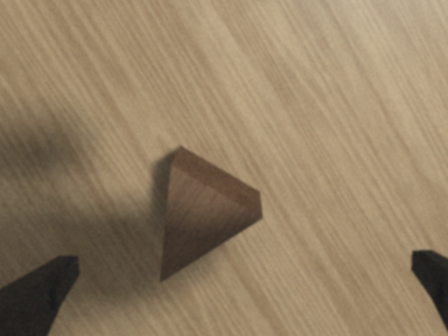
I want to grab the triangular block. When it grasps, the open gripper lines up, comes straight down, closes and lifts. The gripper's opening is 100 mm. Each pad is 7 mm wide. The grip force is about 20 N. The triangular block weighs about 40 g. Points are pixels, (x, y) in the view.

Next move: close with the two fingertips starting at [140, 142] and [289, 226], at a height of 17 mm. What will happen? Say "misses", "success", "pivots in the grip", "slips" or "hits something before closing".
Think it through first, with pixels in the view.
Way in: clear.
The fingers overlap it by 20 mm from their tips.
Width at the pads: 55 mm
Once gripped, the pads press on it about 25° from head-on.
Weight: about 40 g
Center of mass: [200, 208], 16 mm horizontally from the middle of where it's gripped
The pads can hold that.
Answer: success
